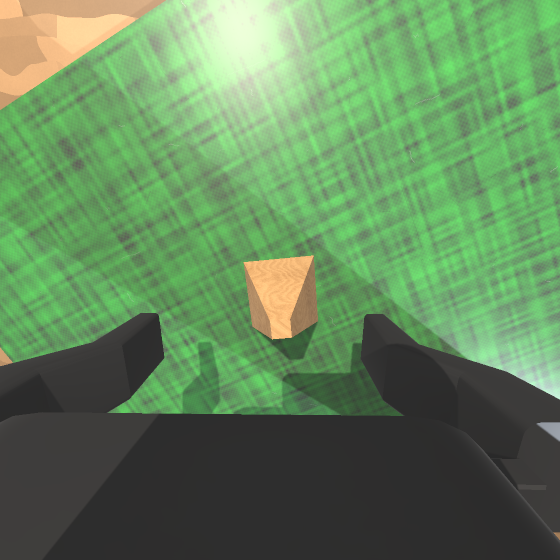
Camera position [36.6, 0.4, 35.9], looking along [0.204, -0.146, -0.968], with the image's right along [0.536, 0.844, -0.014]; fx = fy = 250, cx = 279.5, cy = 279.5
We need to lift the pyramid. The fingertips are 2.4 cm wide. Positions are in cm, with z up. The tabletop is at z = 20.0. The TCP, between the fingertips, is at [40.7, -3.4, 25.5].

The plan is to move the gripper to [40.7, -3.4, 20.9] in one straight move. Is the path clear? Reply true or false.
true

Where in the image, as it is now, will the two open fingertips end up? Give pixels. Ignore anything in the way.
[195, 303] and [340, 304]

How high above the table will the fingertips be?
0.9 cm

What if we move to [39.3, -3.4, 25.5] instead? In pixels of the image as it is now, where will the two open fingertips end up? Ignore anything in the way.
[141, 312] and [347, 313]

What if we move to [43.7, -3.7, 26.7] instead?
[186, 407] and [397, 409]
